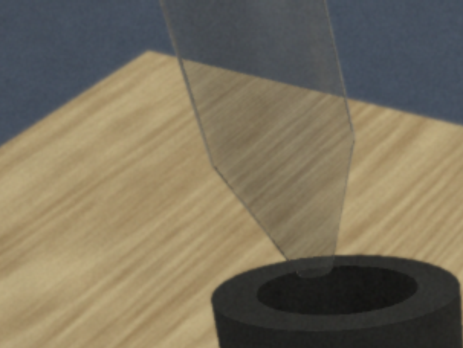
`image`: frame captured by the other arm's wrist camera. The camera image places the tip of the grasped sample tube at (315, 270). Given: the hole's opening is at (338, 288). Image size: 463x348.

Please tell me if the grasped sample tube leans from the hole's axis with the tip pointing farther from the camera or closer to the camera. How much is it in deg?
6° farther
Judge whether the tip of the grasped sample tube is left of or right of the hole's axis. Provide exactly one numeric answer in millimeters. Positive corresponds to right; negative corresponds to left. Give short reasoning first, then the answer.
Tip at (315, 270), hole at (338, 288)
Gap along the axis ≈ 2.8 mm
Pushed straight in, it lands at (317, 292)
Its miss has a component of 20.7 px left
Scale that way ≈ 7.7 px/mm
Offset = 20.7 / 7.7 = 2.7 mm
Final answer: -2.7
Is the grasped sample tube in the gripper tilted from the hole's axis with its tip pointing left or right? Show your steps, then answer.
Tip at (315, 270)
20 mm back along its center line: (273, 113)
If it were straight, that would be at (294, 107)
The difference has a component of 21.3 px left
At about 8.59 px/mm, that's 21.3 / 8.59 = 2.5 mm
Its tail end leans asin(2.5 / 20) = 7° that way, so its tip points right
Final answer: Right
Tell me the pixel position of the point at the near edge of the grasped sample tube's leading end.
(316, 277)
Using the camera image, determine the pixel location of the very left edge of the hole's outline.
(256, 294)
